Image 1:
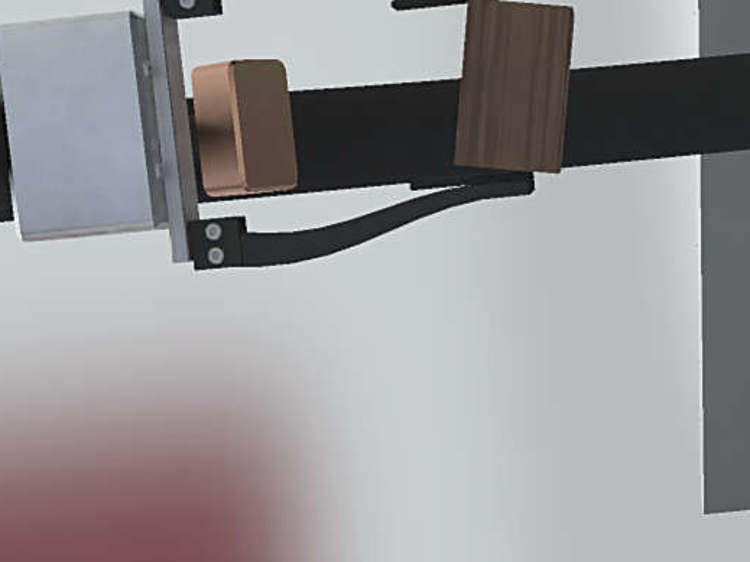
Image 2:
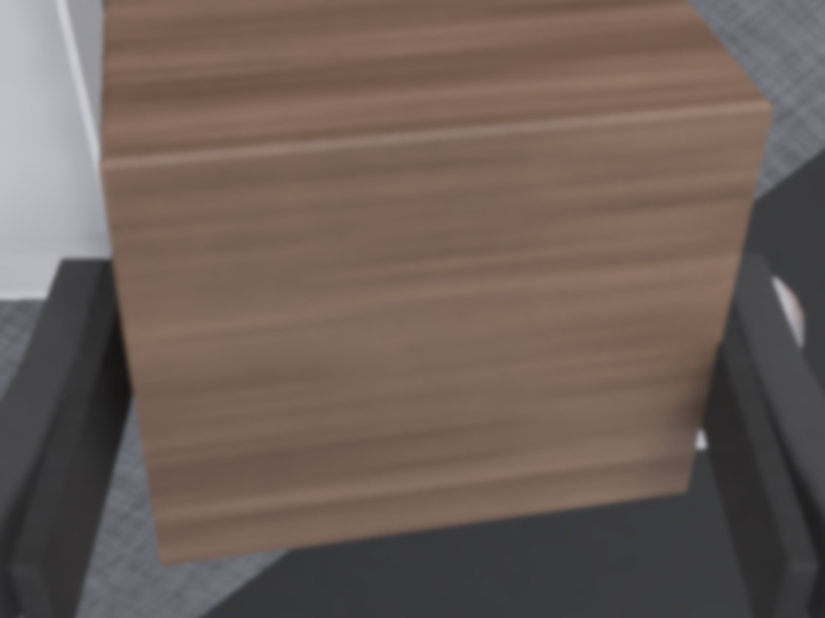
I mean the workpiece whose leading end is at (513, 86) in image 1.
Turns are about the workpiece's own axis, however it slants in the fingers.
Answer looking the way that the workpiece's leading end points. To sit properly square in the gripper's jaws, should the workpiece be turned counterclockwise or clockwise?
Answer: clockwise

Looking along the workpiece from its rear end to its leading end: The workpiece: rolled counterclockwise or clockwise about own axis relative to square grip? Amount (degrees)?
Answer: counterclockwise, 11°

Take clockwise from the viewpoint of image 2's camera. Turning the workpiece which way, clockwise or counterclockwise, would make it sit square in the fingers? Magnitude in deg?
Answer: clockwise, 11°

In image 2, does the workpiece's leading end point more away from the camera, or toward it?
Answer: away

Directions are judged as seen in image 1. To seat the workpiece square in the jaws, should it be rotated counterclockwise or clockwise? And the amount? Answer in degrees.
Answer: counterclockwise, 11°
